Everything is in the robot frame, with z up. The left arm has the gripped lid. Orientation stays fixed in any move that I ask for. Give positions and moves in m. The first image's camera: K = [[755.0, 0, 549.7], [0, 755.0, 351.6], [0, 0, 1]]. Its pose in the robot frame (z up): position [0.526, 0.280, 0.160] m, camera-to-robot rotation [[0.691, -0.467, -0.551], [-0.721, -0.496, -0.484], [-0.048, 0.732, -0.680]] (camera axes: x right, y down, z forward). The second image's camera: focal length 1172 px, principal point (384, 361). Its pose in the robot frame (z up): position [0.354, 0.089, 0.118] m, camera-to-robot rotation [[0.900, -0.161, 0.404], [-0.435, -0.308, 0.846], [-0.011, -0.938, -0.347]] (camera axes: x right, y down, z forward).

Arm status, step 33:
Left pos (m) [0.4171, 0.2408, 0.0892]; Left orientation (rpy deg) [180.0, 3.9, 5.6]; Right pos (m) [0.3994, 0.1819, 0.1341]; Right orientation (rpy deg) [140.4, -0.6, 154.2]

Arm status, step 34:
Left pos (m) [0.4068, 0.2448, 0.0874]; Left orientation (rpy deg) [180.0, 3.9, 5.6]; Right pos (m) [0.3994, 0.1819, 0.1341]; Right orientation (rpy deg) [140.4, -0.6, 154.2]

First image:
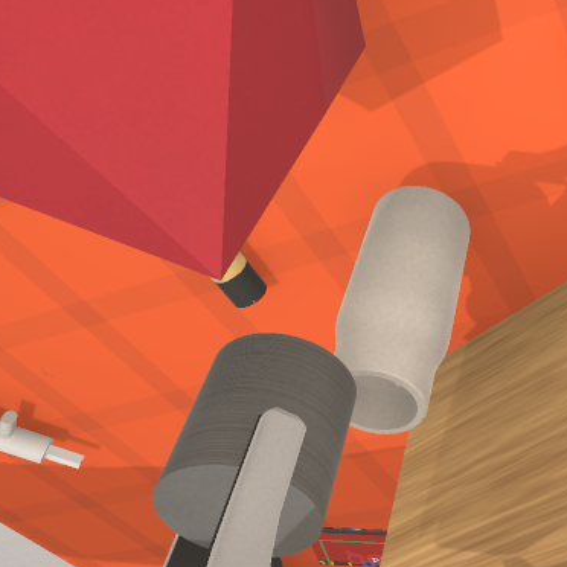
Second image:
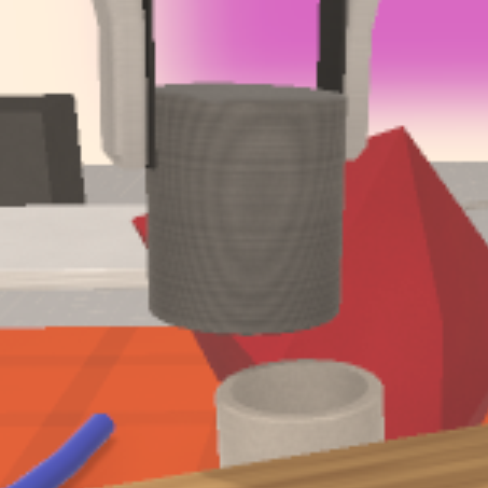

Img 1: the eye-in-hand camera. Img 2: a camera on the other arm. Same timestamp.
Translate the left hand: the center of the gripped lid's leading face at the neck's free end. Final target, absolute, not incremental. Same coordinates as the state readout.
[0.4074, 0.2258, 0.0817]
